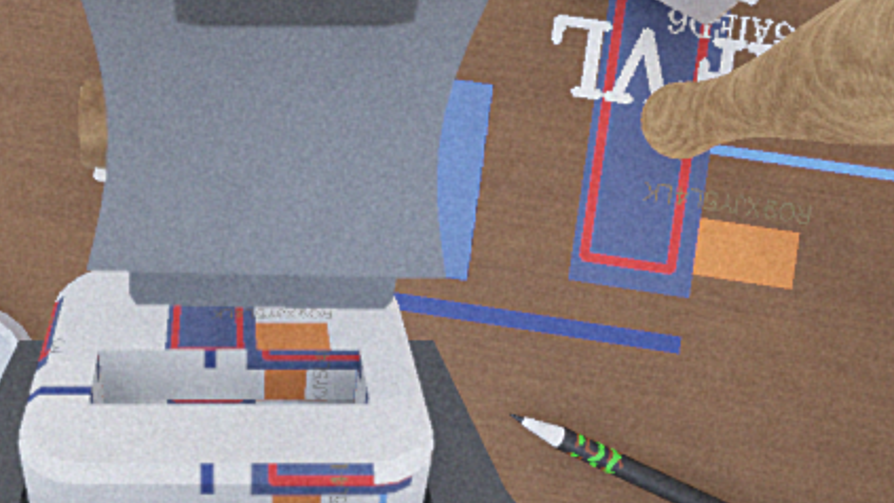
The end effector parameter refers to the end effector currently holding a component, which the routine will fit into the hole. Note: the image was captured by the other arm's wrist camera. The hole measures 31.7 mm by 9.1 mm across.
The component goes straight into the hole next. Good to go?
Not yet. Shift the component 3.3 mm to the left. Then slide it straight in.
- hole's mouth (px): (229, 376)
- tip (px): (259, 293)
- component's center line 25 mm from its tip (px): (272, 77)
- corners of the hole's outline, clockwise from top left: (98, 349), (359, 349), (370, 404), (87, 404)
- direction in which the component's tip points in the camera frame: [-0.03, 0.86, 0.51]
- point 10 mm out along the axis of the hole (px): (229, 308)
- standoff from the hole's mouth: 12.1 mm
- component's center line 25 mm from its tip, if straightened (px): (265, 80)
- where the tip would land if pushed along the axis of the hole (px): (257, 376)
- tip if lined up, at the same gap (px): (229, 293)
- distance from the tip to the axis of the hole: 3.3 mm
